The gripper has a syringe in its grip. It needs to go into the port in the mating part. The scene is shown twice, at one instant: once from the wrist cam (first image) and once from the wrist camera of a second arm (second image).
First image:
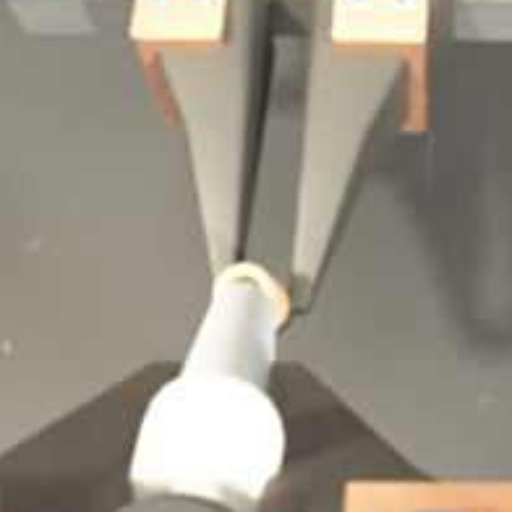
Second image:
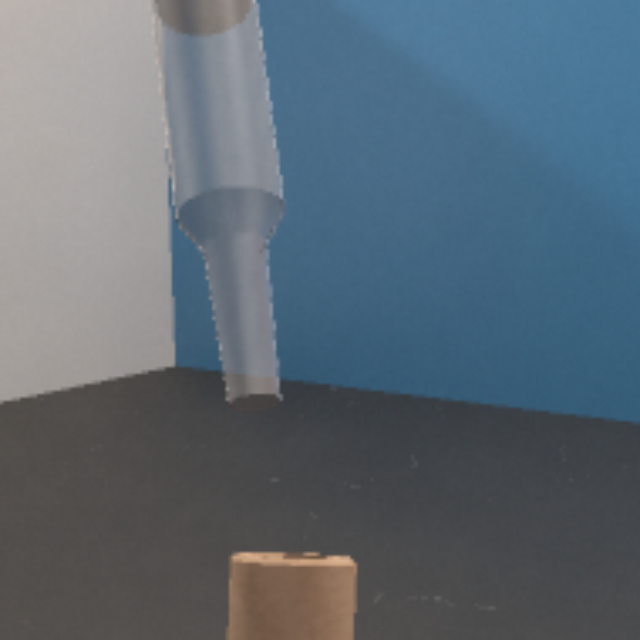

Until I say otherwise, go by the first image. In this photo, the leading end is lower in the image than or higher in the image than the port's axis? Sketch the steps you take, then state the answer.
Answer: Leading end at (248, 294), port at (243, 293)
Gap along the axis ≈ 12.3 mm
Pushed straight in, it lands at (264, 303)
Its miss has a component of 10.5 px toward the bottom of the picture
Scale that way ≈ 5.87 px/mm
Offset = 10.5 / 5.87 = 1.8 mm
Final answer: lower

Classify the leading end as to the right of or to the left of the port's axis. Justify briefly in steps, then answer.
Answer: Leading end at (248, 294), port at (243, 293)
Gap along the axis ≈ 12.3 mm
Pushed straight in, it lands at (264, 303)
Its miss has a component of 21.3 px to the right
Scale that way ≈ 5.8 px/mm
Offset = 21.3 / 5.8 = 3.7 mm
Final answer: right

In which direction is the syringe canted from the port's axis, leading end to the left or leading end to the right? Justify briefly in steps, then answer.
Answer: Leading end at (248, 294)
50 mm back along its center line: (229, 370)
If it were straight, that would be at (153, 236)
The difference has a component of 71.8 px to the right
At about 8.75 px/mm, that's 71.8 / 8.75 = 8.2 mm
Its tail end leans asin(8.2 / 50) = 9° that way, so its leading end points to the left
Final answer: left

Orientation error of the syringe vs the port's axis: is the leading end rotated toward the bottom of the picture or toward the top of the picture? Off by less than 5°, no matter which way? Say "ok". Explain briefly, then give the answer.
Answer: Leading end at (248, 294)
50 mm back along its center line: (229, 370)
If it were straight, that would be at (153, 236)
The difference has a component of 132.1 px toward the bottom of the picture
At about 8.93 px/mm, that's 132.1 / 8.93 = 14.8 mm
Its tail end leans asin(14.8 / 50) = 17° that way, so its leading end points toward the top of the picture
Final answer: up
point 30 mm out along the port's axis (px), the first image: (197, 266)
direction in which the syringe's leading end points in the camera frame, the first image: [-0.03, -0.15, 0.99]
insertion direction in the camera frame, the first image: [0.14, 0.15, 0.98]
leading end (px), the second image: (255, 403)
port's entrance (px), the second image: (293, 556)
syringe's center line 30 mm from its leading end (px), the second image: (213, 77)
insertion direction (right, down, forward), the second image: [-0.04, 1.00, 0.09]
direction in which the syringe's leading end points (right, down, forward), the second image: [0.14, 0.97, -0.20]
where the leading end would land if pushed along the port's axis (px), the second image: (249, 553)
